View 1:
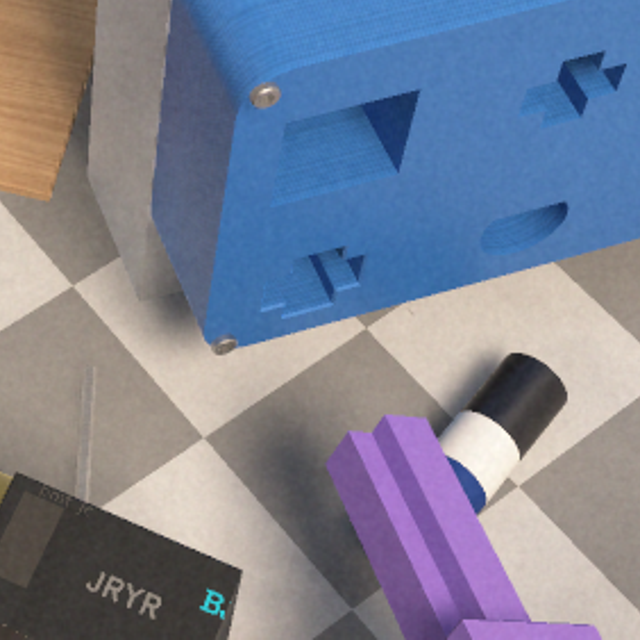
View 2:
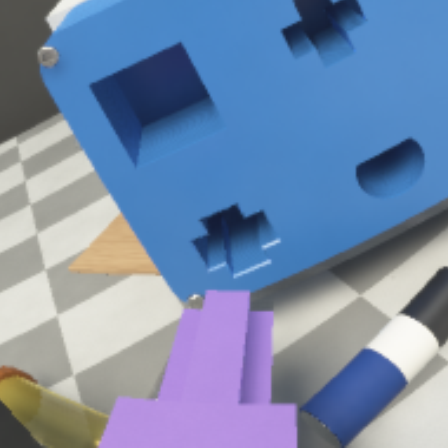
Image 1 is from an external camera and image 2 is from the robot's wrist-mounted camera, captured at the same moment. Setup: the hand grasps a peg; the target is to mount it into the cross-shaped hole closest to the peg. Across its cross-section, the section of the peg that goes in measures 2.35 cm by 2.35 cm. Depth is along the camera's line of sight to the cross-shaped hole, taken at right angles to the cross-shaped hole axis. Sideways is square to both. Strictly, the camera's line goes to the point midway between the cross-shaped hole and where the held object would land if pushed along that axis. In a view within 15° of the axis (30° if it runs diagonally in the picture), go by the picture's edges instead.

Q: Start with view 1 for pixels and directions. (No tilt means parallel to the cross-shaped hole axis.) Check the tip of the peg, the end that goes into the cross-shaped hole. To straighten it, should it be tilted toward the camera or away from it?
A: Toward the camera

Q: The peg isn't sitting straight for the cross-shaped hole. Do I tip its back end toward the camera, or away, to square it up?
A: Away

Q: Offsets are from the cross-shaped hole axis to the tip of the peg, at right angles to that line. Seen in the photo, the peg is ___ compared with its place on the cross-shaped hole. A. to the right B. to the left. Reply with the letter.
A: B

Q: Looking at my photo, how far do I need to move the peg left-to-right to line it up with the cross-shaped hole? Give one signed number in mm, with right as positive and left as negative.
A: +3.2 mm

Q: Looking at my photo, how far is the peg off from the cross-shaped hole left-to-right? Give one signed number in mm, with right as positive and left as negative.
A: -3.2 mm

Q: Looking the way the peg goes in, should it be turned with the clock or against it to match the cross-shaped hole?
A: Against it

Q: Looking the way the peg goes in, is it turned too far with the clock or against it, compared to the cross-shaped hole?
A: With it

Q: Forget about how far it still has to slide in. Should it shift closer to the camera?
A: No

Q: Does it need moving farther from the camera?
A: Yes.

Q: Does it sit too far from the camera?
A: No.
